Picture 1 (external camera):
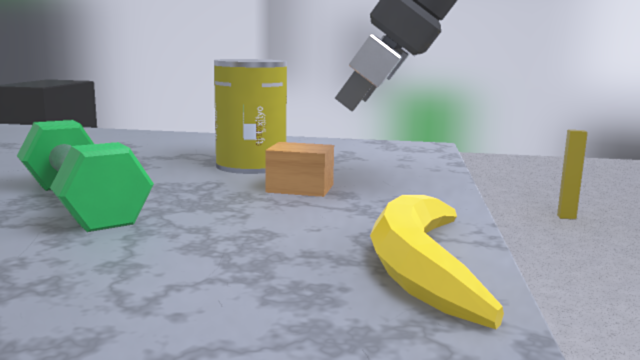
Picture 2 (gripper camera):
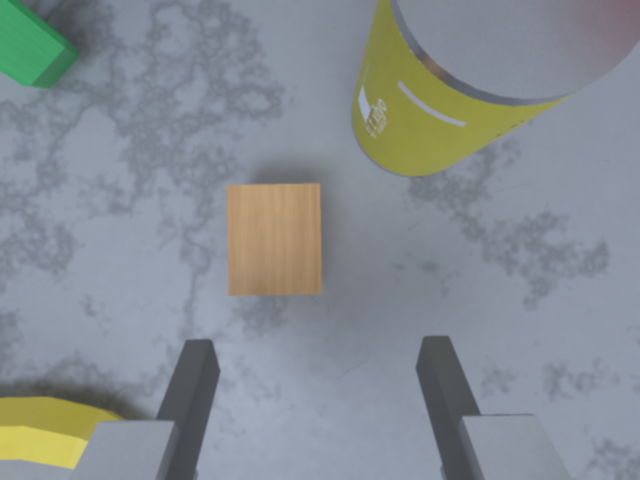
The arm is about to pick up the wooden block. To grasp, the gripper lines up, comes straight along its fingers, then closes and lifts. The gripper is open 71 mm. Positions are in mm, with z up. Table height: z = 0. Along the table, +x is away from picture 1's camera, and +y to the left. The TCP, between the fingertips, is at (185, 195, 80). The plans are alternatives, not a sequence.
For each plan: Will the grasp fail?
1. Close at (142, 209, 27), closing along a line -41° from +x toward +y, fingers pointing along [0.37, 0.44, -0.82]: Yes.
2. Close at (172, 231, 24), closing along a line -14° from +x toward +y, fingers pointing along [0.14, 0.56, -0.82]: No.
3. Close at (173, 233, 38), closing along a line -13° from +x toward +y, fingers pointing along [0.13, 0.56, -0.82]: No.
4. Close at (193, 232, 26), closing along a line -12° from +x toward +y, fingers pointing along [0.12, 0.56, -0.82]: Yes.
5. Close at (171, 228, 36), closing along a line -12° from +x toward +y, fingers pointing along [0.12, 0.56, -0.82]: No.
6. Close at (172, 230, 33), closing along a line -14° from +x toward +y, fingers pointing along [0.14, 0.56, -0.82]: No.
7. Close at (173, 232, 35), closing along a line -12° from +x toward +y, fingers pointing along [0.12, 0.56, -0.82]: No.
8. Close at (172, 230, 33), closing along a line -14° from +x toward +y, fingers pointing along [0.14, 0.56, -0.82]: No.
